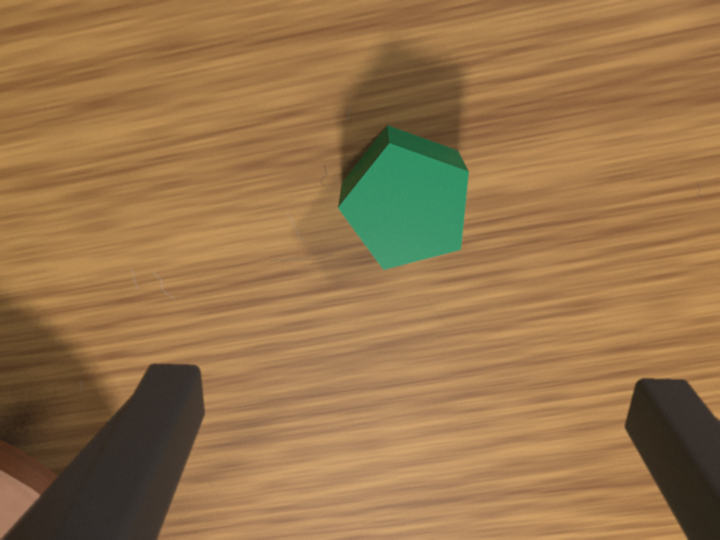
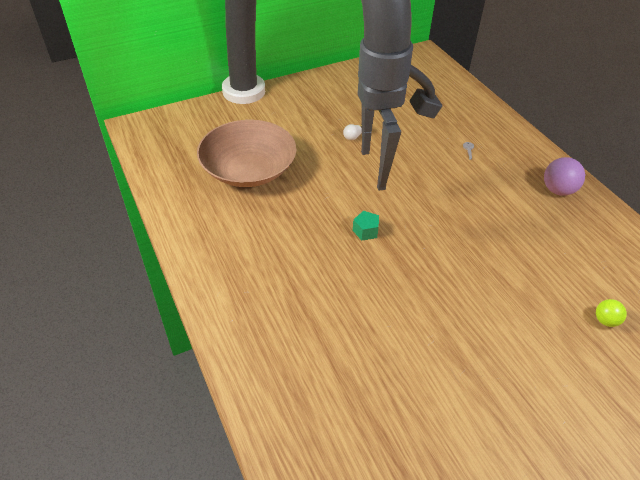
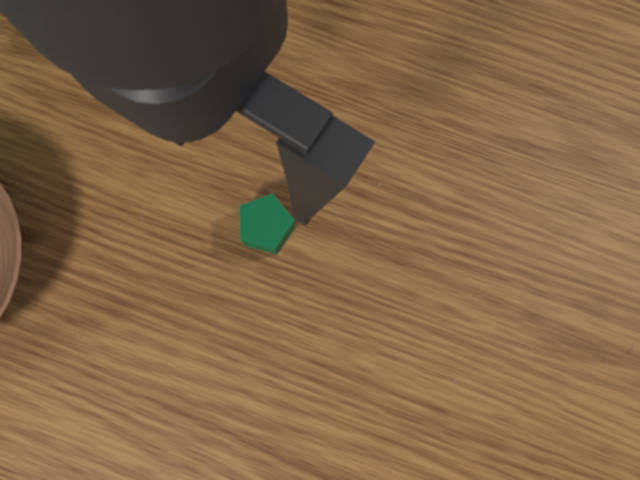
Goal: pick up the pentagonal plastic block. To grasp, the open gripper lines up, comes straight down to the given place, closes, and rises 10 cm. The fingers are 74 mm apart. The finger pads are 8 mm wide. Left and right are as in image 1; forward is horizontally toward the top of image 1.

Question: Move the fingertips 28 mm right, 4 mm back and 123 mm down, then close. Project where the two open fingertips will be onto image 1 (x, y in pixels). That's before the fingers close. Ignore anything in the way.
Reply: (368, 192) and (576, 199)

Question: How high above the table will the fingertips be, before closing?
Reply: 6 mm

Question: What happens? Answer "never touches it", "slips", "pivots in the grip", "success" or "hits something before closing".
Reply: hits something before closing

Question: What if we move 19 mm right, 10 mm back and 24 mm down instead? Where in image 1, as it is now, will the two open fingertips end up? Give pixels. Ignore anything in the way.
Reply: (323, 363) and (667, 373)
